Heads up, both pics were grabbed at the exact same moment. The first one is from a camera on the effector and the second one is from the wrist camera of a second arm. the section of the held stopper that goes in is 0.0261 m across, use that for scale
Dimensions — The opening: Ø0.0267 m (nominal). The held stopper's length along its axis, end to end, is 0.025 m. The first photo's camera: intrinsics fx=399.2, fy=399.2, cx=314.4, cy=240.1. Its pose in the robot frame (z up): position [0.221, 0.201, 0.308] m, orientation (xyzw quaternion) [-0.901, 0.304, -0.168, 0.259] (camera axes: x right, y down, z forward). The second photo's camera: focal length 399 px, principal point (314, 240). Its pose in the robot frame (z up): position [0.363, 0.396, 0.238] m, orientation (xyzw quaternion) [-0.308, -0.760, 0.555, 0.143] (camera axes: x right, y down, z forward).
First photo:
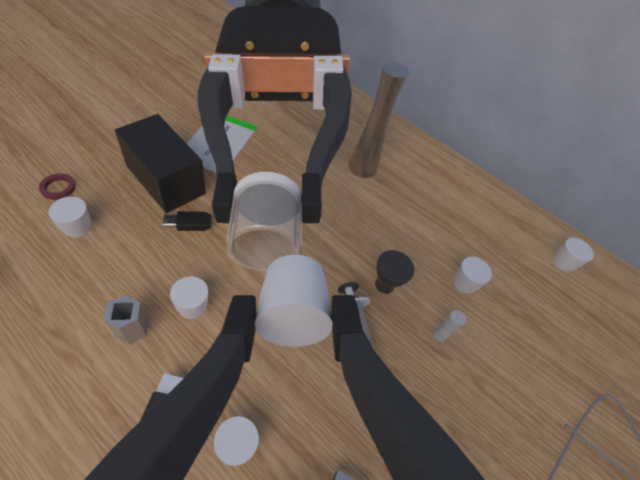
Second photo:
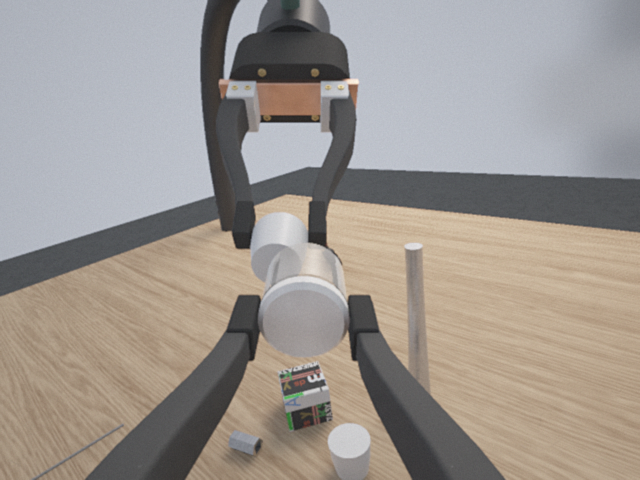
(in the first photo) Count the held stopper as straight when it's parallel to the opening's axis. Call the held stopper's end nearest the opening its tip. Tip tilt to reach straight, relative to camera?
6° toward the camera.
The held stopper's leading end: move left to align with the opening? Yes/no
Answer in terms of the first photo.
Yes
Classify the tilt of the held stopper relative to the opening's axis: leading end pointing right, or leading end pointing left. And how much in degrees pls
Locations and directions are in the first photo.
Right, 1°
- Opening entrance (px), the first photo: (263, 250)
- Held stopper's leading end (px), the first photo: (295, 273)
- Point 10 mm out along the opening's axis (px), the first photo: (262, 270)
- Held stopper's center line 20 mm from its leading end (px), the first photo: (294, 315)
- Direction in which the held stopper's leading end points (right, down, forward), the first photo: [-0.01, -0.71, 0.70]
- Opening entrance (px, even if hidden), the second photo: (305, 277)
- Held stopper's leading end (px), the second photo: (276, 265)
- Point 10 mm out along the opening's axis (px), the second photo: (306, 265)
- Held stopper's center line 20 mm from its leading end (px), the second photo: (279, 242)
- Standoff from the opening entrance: 11.2 mm
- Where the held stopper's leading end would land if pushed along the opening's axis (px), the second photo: (273, 277)
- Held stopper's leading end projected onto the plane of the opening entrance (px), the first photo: (295, 251)
